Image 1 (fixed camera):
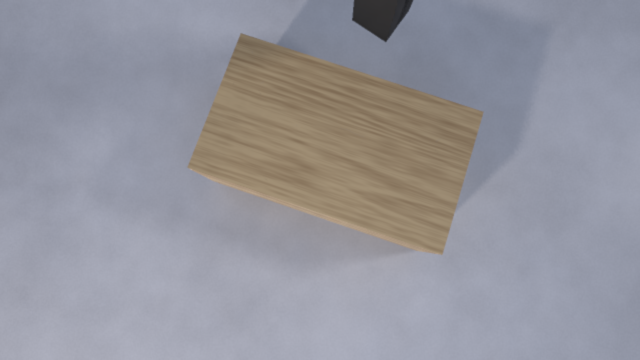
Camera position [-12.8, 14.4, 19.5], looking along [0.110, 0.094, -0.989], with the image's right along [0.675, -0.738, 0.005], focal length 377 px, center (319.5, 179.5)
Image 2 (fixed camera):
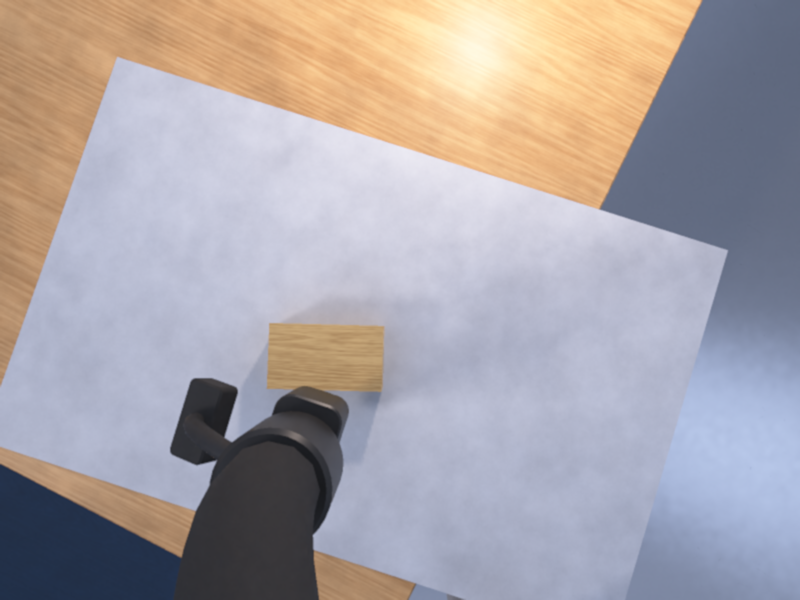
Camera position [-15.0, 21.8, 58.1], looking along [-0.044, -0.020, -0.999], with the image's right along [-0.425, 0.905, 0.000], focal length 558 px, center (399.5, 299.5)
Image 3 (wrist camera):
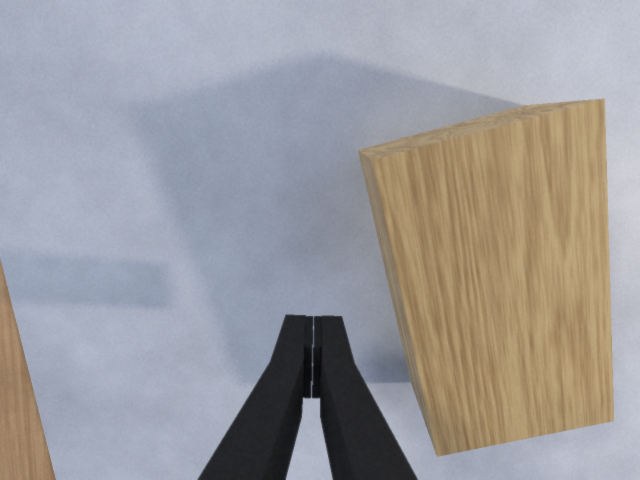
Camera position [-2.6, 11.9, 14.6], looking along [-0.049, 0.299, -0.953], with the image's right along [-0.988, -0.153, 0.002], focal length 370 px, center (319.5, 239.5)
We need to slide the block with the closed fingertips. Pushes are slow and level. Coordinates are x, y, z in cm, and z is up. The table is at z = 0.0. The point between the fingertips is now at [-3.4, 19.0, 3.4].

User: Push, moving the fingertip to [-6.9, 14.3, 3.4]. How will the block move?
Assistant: It slides, and turns clockwise by about 25° (seen from above).

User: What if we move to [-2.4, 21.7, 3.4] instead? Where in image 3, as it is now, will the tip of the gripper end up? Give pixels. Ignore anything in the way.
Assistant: [273, 397]
